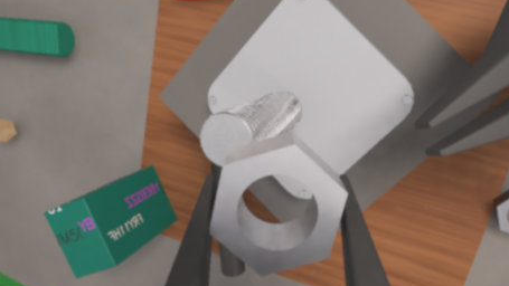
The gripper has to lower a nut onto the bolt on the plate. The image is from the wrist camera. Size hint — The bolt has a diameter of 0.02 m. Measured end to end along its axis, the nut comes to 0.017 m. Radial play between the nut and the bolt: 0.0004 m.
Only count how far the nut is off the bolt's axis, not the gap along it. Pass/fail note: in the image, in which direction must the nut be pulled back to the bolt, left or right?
Left

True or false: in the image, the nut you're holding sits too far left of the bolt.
False

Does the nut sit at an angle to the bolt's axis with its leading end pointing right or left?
left

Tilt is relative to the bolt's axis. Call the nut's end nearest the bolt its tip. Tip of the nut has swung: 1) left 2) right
1

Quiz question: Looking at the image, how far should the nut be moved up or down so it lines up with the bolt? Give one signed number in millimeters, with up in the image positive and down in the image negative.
+11 mm

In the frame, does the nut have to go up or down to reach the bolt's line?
It has to go up in the frame.

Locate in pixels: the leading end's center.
(277, 191)

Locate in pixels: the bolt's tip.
(225, 140)

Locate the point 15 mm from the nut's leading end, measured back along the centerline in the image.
(277, 210)

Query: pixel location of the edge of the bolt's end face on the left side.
(200, 139)

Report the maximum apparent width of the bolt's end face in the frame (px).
54 px

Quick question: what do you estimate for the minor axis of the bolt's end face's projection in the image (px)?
49 px

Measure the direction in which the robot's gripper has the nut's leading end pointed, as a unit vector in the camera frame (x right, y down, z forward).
[-0.01, -0.26, 0.97]

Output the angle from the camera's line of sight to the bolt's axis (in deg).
26°

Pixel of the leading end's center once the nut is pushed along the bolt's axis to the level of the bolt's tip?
(289, 176)

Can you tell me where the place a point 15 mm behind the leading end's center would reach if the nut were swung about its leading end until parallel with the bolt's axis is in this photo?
(260, 209)
